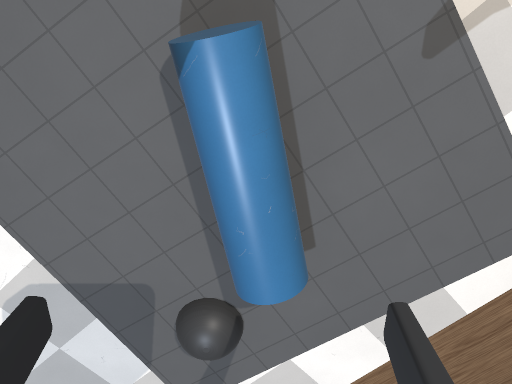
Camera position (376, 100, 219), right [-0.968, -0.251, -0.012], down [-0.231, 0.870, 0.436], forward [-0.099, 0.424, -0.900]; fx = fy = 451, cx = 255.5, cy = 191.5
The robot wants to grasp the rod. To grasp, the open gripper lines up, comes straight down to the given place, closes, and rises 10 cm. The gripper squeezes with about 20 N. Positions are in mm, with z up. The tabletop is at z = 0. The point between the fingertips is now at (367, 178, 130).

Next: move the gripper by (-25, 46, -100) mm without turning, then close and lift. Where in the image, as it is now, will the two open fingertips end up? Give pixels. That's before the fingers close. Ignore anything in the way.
(179, 258) and (349, 260)

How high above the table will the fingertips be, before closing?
31 mm

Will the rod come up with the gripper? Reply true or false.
false
